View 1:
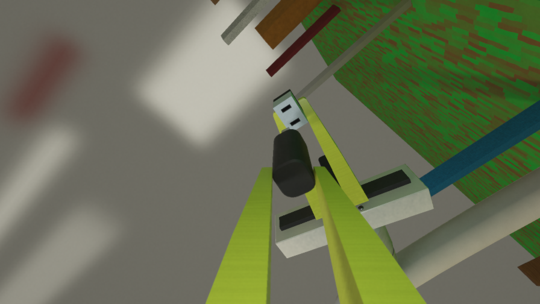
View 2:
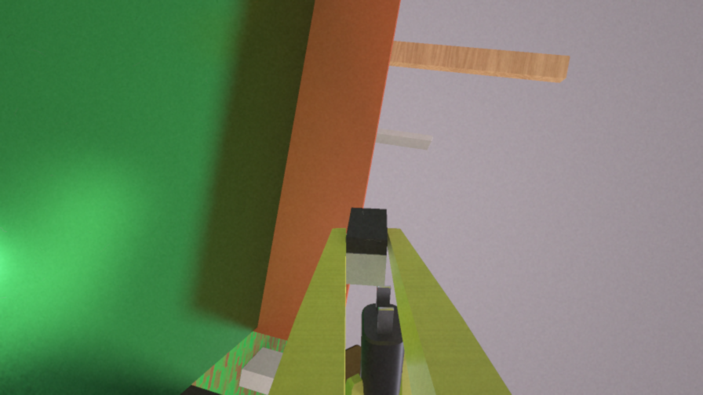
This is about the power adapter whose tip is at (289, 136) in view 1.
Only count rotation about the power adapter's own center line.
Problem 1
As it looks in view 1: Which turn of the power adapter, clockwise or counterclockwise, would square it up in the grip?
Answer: clockwise
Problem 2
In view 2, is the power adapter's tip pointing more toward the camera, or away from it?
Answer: toward
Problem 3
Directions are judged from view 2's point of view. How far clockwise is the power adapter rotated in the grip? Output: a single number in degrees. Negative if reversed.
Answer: 29
